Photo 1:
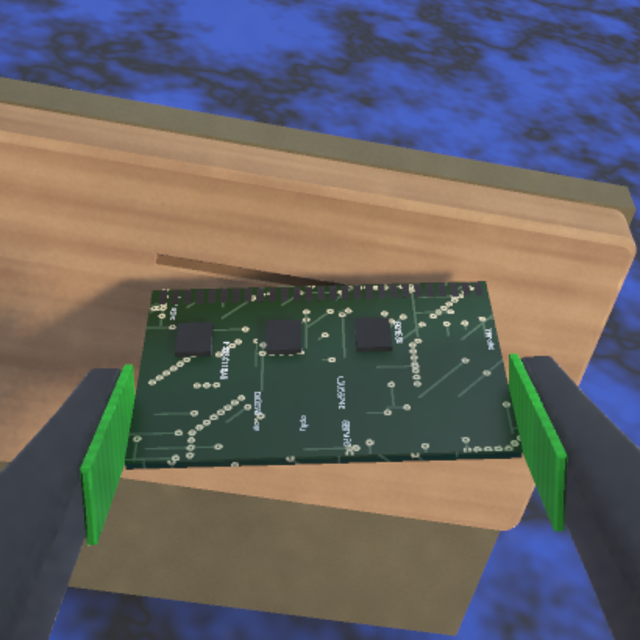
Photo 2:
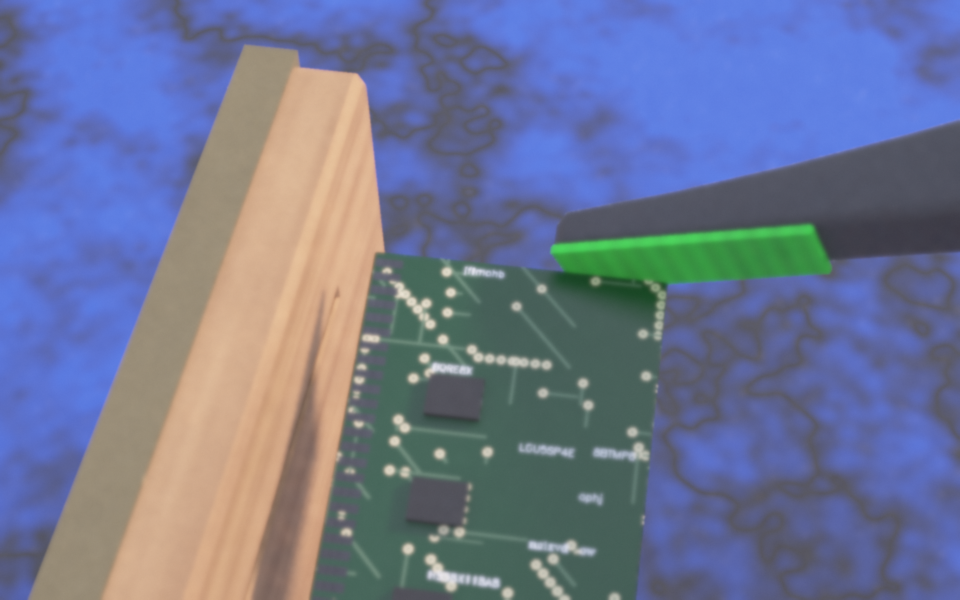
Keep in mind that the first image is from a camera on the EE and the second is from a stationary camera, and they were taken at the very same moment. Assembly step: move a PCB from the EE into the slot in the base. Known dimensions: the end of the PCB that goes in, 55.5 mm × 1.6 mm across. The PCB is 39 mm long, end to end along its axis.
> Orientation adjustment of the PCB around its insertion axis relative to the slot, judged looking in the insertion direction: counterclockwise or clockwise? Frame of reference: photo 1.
clockwise
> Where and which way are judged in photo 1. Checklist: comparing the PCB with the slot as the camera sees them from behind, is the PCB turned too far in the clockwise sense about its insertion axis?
No
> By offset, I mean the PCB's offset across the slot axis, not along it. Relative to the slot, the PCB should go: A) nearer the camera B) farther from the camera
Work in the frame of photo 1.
B
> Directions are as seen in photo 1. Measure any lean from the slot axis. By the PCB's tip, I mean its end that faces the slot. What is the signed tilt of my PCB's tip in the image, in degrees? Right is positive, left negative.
-1.7°
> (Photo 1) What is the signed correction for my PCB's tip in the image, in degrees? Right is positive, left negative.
1.7°
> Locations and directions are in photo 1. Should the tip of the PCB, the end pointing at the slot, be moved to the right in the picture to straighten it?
Yes
